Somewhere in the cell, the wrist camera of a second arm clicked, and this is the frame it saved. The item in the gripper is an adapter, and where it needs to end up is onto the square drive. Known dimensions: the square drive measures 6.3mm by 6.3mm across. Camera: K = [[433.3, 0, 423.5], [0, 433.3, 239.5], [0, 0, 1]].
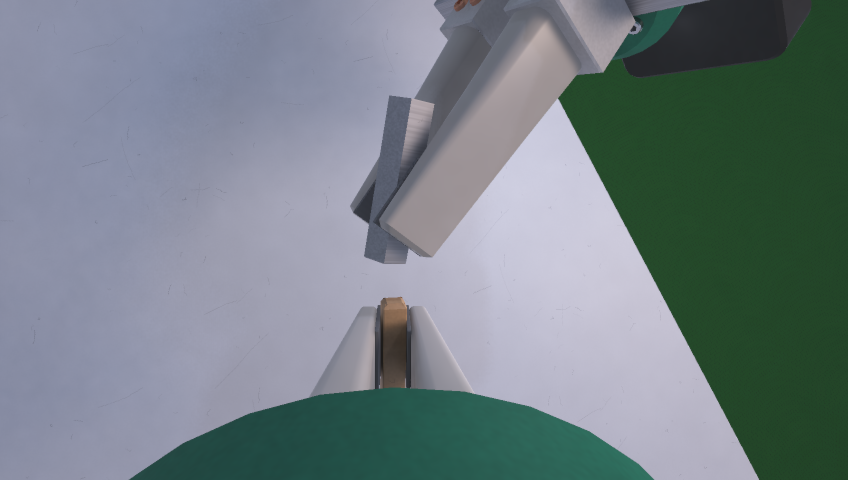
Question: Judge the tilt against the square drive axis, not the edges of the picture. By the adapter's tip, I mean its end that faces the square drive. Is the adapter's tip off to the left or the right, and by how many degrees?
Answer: The left, 9°
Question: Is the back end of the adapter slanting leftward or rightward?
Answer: It slants rightward.
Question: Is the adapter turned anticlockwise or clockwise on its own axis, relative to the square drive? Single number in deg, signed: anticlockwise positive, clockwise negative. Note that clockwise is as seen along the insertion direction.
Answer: 18
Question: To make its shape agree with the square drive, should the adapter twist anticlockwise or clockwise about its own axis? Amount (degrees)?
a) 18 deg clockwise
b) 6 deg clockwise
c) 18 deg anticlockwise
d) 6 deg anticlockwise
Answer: a
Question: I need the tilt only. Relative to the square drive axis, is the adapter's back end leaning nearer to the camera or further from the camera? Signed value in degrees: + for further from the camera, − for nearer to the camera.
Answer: 2
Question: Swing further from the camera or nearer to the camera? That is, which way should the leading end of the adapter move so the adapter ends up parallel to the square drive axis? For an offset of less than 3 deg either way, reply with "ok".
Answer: ok
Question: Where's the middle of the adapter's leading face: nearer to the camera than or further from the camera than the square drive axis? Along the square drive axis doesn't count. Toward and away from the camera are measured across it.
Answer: Further
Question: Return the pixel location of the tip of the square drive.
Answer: [393, 300]
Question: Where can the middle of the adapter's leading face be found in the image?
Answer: [385, 257]
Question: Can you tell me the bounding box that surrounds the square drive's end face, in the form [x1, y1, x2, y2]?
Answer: [382, 296, 405, 304]
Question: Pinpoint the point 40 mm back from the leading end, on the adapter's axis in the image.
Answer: [411, 103]
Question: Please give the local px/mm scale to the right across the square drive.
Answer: 3.8
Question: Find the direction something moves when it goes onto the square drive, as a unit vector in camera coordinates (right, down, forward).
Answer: [-0.03, 0.97, 0.26]
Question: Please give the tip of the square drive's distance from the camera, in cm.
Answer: 11.7 cm
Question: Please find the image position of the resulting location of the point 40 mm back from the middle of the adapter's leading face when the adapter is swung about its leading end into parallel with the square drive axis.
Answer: [387, 100]
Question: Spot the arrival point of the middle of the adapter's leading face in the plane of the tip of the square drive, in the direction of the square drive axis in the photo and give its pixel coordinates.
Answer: [385, 295]
